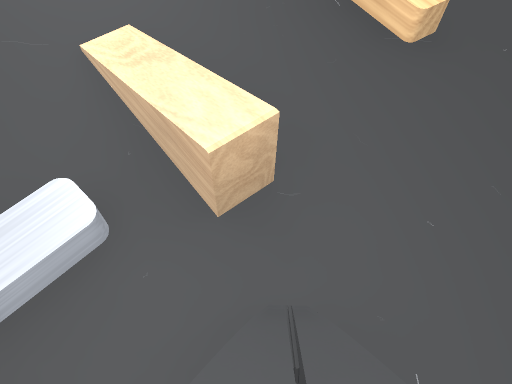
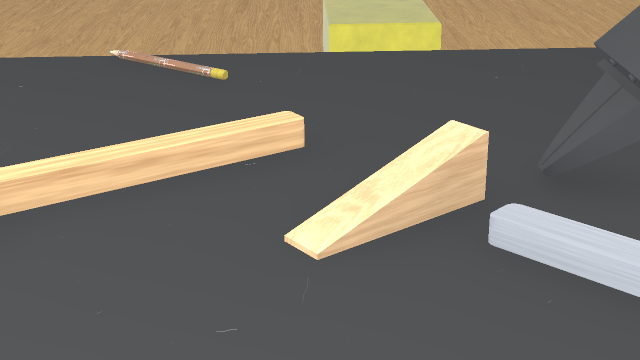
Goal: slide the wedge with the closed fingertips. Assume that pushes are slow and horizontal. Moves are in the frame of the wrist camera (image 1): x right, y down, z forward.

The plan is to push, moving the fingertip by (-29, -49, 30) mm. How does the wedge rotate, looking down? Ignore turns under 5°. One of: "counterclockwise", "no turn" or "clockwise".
no turn
